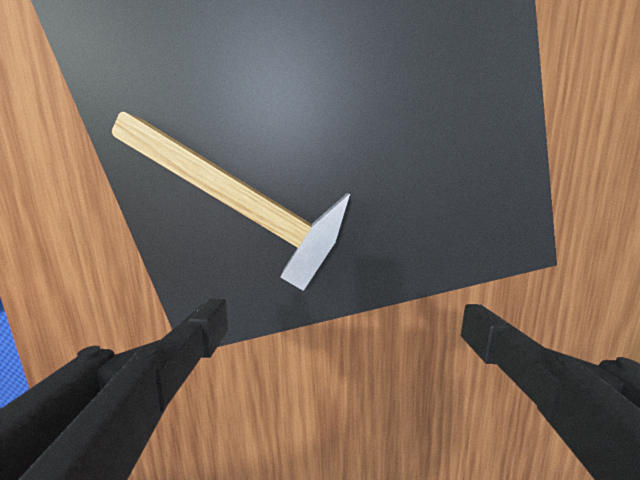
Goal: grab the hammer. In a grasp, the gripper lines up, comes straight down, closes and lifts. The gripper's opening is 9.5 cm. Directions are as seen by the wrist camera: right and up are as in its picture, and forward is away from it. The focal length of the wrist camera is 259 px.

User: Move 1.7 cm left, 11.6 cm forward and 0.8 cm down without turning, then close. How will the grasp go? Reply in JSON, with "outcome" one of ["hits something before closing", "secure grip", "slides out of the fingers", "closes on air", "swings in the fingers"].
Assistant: {"outcome": "slides out of the fingers"}
